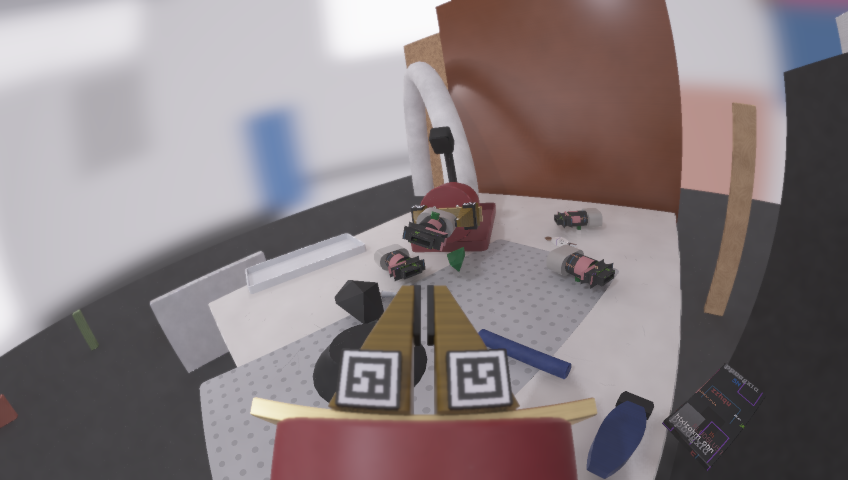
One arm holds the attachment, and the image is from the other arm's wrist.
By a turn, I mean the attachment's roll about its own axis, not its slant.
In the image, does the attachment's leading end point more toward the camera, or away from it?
toward

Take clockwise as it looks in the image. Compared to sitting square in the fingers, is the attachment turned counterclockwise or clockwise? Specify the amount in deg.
20° clockwise

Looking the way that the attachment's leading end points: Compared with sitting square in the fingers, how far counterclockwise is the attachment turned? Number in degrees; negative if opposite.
20

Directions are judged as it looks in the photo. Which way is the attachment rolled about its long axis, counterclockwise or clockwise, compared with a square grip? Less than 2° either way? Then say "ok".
clockwise

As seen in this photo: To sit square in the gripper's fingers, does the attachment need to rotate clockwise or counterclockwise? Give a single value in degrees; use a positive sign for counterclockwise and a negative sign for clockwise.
20
